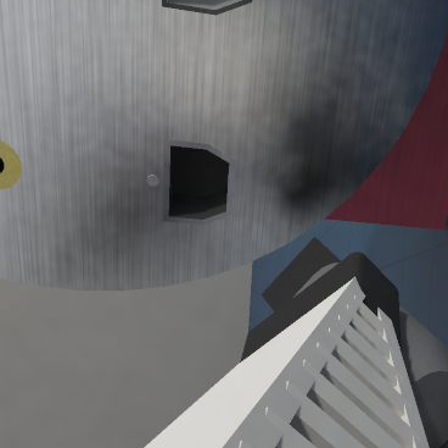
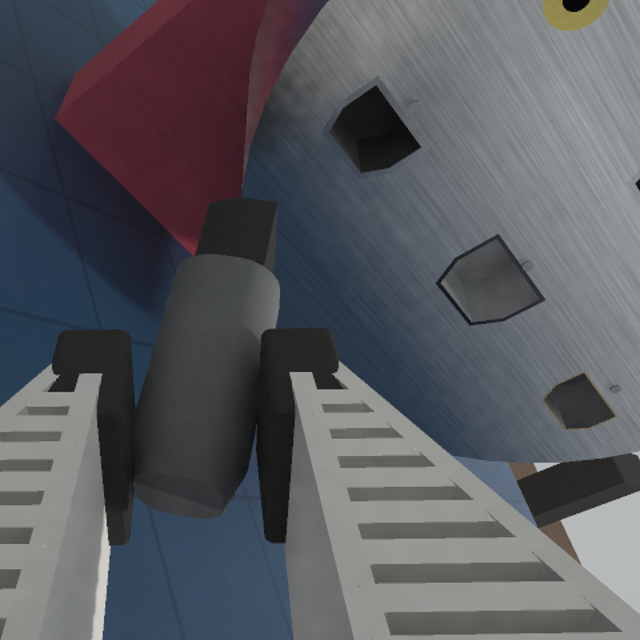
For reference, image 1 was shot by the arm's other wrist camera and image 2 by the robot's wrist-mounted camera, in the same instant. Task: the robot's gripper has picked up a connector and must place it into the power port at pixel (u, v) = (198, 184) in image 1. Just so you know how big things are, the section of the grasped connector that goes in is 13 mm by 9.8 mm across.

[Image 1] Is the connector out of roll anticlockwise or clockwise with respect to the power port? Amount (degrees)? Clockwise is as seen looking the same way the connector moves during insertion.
clockwise, 40 degrees

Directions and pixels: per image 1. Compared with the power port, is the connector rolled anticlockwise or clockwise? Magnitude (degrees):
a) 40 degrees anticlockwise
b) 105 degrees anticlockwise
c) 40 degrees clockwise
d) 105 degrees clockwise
c

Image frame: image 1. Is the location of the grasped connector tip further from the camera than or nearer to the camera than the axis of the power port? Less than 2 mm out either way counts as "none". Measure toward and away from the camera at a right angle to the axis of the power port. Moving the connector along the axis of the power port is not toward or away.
further

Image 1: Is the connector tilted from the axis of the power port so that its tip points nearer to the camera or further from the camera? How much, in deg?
further, 4 degrees

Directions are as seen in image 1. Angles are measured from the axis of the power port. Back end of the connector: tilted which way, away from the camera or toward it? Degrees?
Toward the camera, 4°
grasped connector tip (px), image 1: (306, 281)
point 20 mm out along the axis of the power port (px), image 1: (193, 230)
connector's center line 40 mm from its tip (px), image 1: (418, 402)
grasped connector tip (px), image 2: (243, 228)
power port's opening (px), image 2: (371, 135)
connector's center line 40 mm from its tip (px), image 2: (184, 473)
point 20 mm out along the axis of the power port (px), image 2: (384, 201)
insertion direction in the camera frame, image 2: [0.06, -0.66, 0.75]
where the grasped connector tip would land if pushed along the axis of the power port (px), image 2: (247, 164)
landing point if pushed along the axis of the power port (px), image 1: (299, 235)
